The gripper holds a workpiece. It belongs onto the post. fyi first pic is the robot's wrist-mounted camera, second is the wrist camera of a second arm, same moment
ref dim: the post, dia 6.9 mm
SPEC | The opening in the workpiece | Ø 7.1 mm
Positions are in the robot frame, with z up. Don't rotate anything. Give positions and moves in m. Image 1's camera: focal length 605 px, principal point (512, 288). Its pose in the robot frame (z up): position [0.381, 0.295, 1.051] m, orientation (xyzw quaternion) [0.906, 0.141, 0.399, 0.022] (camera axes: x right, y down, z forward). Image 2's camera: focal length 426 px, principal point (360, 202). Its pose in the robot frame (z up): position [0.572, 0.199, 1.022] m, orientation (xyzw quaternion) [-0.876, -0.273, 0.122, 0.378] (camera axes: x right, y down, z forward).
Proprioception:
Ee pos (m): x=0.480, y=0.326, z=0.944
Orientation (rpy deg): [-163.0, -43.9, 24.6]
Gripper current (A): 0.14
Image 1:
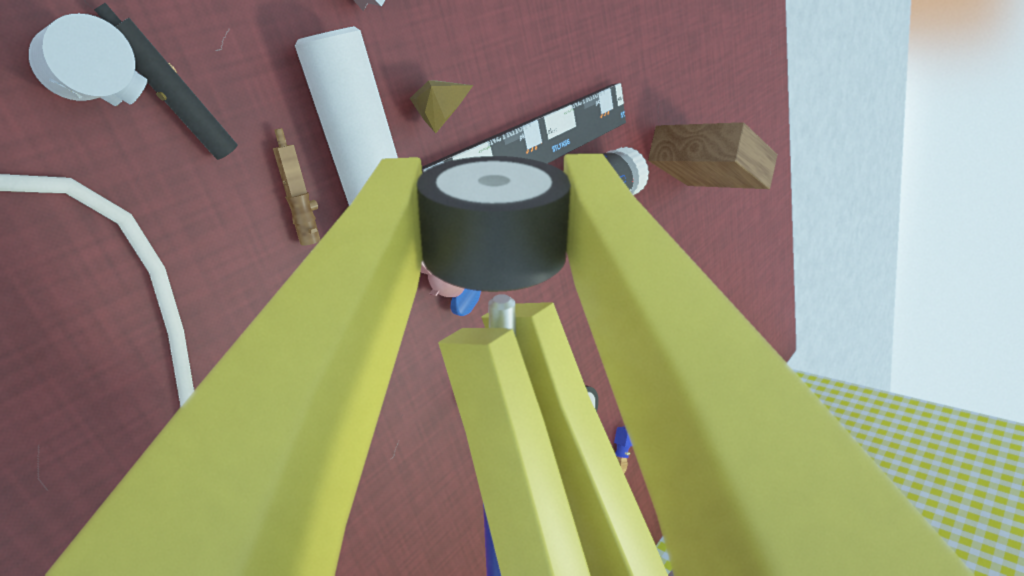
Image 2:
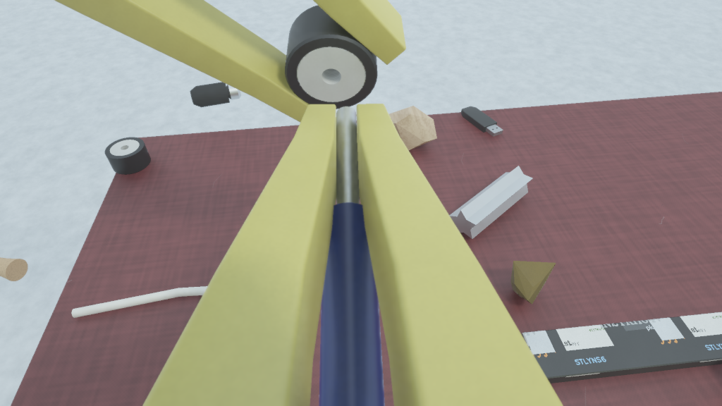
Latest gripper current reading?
0.14 A
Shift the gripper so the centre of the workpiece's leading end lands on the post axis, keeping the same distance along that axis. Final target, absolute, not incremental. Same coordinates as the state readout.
x=0.484, y=0.330, z=0.941
